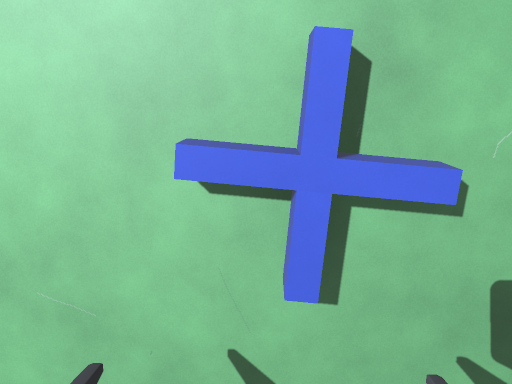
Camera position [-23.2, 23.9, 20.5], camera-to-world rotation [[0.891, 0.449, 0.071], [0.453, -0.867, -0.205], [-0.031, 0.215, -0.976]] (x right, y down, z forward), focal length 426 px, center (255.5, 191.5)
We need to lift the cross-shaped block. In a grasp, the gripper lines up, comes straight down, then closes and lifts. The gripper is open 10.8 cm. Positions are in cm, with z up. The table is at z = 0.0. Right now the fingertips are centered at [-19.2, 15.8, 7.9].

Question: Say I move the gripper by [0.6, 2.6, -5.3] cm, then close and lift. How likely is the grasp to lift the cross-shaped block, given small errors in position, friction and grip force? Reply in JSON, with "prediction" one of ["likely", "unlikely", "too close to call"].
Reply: {"prediction": "too close to call"}

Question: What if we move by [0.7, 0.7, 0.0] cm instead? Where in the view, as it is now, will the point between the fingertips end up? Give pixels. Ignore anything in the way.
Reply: [291, 365]

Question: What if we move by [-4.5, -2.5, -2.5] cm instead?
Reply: [134, 335]

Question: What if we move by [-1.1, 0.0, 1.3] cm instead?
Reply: [229, 383]

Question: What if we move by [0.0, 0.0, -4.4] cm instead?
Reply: [264, 309]

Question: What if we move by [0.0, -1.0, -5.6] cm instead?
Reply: [254, 315]

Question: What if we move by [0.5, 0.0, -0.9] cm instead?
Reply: [275, 363]
